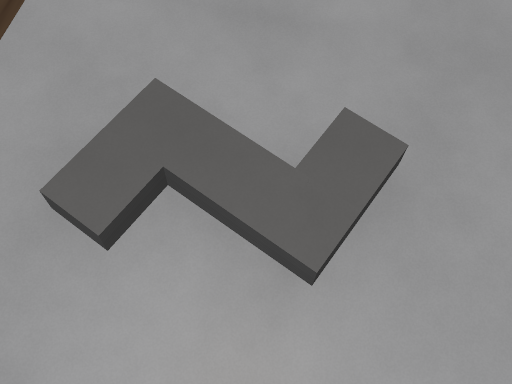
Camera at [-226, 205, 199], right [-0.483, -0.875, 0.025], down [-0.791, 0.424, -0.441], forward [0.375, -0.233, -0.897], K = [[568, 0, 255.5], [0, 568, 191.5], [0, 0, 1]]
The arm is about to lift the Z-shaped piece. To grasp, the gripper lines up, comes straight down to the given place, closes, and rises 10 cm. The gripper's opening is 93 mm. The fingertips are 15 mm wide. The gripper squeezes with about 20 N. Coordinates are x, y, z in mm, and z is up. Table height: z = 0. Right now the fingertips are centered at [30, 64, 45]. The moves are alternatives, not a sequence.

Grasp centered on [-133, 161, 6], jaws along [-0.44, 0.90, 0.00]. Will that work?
Yes

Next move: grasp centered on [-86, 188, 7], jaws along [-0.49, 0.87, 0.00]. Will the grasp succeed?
No.

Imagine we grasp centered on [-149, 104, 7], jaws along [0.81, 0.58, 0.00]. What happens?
It's held firmly, and lifts cleanly.

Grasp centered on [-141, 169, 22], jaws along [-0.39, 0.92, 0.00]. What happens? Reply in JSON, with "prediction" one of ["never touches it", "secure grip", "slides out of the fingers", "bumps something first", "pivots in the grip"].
{"prediction": "never touches it"}

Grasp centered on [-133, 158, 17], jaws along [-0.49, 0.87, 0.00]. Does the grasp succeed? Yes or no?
No

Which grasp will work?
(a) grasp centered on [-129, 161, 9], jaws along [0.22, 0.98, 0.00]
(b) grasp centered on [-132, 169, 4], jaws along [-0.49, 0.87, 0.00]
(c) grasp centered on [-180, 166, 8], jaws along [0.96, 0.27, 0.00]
(b)

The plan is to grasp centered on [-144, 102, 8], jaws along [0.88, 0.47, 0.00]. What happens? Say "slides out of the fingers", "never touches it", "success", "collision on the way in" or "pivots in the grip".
success

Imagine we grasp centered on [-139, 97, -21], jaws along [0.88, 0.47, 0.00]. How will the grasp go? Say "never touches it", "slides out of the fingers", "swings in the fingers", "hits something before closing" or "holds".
hits something before closing
